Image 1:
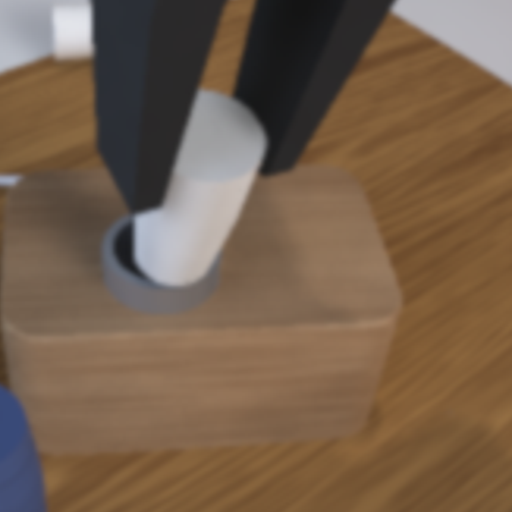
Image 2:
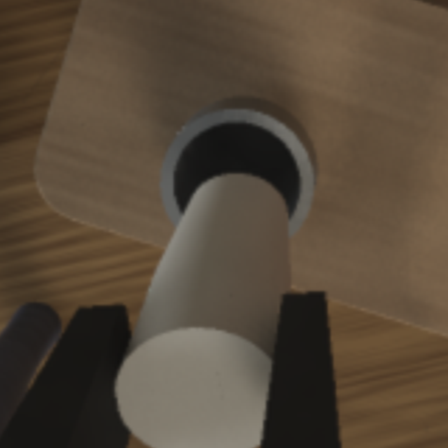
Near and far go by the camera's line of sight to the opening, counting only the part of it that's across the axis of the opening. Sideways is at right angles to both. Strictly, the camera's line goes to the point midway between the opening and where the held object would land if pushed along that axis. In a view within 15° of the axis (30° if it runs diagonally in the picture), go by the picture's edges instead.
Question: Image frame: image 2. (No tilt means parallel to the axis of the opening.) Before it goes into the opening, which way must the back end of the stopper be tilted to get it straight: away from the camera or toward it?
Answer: The back end must be tilted 13° toward the camera.
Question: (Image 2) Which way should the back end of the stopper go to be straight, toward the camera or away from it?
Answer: Toward the camera, by 13°.
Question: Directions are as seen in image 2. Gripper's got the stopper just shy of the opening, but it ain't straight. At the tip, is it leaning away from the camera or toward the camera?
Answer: Toward
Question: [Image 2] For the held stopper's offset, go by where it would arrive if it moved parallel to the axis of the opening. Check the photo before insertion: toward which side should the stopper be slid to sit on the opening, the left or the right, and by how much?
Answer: The left, 2.3 mm
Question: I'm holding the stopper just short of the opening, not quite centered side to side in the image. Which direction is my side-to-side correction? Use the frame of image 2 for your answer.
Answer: Leftward.
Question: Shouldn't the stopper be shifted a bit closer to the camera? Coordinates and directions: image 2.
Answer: Yes
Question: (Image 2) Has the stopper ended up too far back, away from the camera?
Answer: Yes
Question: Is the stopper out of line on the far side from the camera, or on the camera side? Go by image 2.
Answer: On the far side from the camera, 4.2 mm.
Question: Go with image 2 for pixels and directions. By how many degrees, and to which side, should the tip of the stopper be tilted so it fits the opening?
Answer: 6° to the right
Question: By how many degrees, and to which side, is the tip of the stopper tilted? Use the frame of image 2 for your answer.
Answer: 6° to the left
